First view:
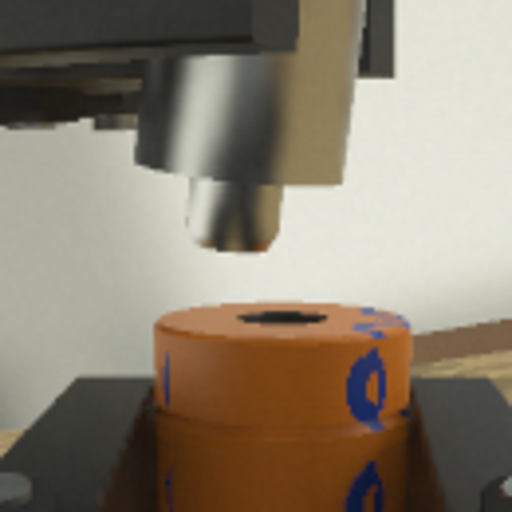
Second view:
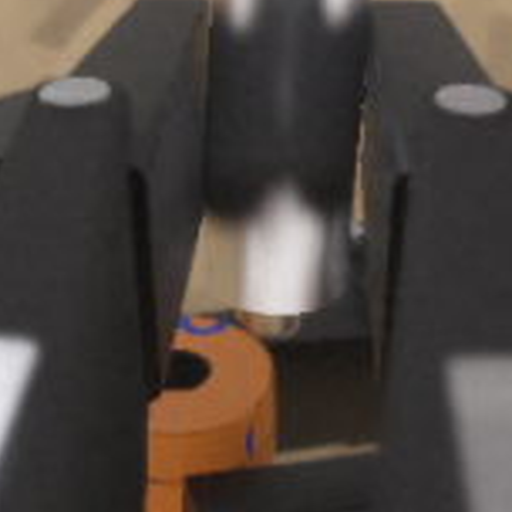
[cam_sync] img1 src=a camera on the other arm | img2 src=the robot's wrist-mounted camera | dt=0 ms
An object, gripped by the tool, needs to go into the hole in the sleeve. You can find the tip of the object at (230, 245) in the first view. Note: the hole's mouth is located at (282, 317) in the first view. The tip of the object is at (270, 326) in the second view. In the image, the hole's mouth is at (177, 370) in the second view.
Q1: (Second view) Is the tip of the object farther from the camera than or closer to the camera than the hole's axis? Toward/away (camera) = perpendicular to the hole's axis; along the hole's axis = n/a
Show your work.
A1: The second view: leading end at (270, 326), hole at (177, 370)
The first view: leading end at (230, 245), hole at (282, 317)
Let g be the gap along the axis, d the offset away from the second view's camera, and s the offset to the right in the second view
s ≈ 9.7 mm
In the second view it looks 3.8 mm out along the axis: 0.78 g + 0.63 d - 0.04 s = 3.8
In the first view it looks -3.7 mm across the axis (right is positive): 0.97 d - 0.25 s = -3.7
Solving: g = 6.4 mm, d = -1.3 mm
=> closer
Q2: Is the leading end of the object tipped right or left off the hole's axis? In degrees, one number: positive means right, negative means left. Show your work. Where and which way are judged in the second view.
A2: Leading end at (270, 326)
30 mm back along its center line: (288, 35)
If it were straight, that would be at (269, 47)
The difference has a component of 22.7 px right
At about 11.07 px/mm, that's 22.7 / 11.07 = 2.1 mm
Its back end leans asin(2.1 / 30) = 4° that way, so its leading end points left
=> -4
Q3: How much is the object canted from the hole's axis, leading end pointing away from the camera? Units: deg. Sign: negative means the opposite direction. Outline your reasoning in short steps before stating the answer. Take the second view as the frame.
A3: If it were straight, the object would be seen about 53° from end-on
It's seen about 61° from end-on
Its back end leans 61 - 53 = 8° farther from the camera, so its leading end points closer to the camera
=> -8
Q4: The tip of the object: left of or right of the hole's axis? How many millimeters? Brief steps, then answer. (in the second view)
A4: Leading end at (270, 326), hole at (177, 370)
Gap along the axis ≈ 6.5 mm
Pushed straight in, it lands at (270, 375)
Its miss has a component of 92.2 px right
Scale that way ≈ 9.49 px/mm
Offset = 92.2 / 9.49 = 9.7 mm
=> 9.7 mm right
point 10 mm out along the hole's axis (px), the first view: (283, 191)
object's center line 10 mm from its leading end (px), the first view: (245, 104)
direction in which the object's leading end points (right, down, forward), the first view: [-0.12, 0.94, 0.33]
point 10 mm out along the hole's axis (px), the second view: (172, 293)
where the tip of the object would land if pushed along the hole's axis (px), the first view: (230, 336)
